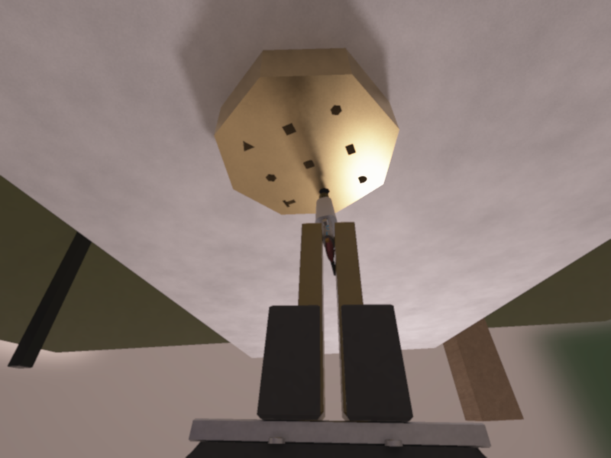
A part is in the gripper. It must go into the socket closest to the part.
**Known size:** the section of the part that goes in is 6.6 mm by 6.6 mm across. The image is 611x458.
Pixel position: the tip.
[323, 197]

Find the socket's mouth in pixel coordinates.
[324, 191]

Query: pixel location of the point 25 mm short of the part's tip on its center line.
[325, 215]

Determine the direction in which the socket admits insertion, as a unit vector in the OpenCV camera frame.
[-0.04, -0.84, 0.55]

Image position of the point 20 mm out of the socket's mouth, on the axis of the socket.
[326, 216]

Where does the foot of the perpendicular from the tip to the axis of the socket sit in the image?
[324, 193]

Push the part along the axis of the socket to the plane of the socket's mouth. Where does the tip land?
[323, 195]

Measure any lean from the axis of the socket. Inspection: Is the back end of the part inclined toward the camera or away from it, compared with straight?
The back end is inclined 24° toward the camera.

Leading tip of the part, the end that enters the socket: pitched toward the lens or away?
Away

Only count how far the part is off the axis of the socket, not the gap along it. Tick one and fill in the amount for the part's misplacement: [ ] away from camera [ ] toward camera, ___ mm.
Away from camera, 3.7 mm

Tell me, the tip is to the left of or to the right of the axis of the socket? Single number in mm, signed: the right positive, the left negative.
-0.6
